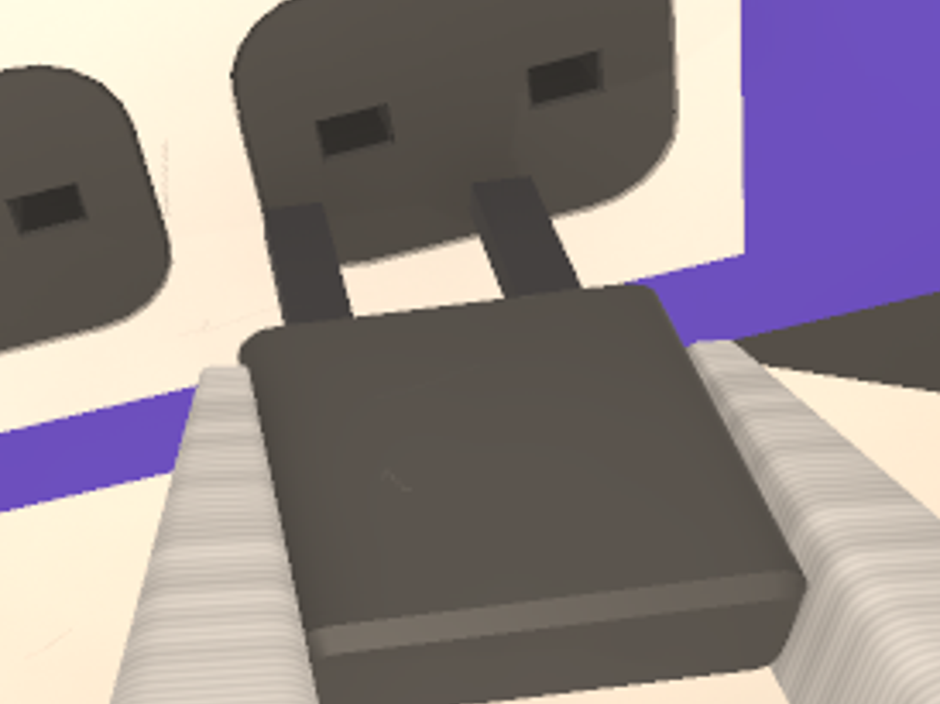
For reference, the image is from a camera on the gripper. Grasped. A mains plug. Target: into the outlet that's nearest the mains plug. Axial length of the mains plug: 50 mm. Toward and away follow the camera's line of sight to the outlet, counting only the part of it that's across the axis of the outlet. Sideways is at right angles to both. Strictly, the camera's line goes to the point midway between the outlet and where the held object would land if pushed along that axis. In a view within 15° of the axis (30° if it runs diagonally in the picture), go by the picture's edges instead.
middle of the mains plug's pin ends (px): x=394, y=202
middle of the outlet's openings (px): x=459, y=106
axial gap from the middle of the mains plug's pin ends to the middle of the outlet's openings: 1 mm
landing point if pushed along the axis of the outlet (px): x=392, y=196
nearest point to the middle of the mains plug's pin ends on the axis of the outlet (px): x=462, y=112
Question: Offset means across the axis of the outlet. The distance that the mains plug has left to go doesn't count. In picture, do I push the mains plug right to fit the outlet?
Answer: Yes
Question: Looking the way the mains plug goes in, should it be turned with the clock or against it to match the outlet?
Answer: Against it
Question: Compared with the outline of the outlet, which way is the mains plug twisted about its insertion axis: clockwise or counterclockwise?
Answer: It's twisted clockwise.
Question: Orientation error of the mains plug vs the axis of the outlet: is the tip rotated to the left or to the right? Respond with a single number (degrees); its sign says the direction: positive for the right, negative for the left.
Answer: +3
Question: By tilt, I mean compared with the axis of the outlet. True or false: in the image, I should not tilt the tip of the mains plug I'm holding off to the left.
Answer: False
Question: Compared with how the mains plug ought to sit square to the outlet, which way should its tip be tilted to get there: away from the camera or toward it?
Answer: Away from the camera
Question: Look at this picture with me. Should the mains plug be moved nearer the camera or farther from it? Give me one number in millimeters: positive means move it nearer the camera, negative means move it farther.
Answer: +7 mm
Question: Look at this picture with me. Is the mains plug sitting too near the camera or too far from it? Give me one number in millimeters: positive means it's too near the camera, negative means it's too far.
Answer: -7 mm
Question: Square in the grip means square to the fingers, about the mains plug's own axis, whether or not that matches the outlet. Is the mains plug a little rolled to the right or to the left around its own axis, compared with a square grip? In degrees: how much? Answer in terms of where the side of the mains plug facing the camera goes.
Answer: left, 6°
